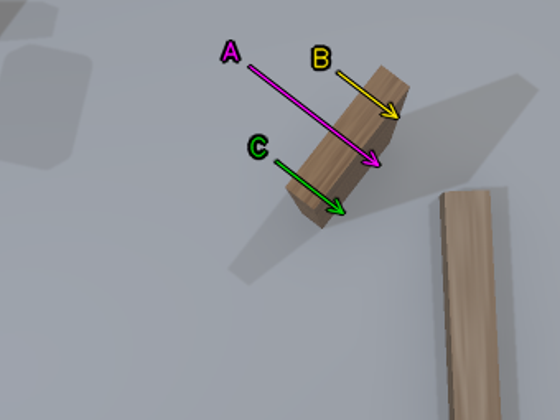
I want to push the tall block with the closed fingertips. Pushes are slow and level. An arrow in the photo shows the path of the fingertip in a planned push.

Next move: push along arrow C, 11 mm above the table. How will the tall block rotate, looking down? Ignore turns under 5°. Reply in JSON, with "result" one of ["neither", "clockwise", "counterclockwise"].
{"result": "counterclockwise"}
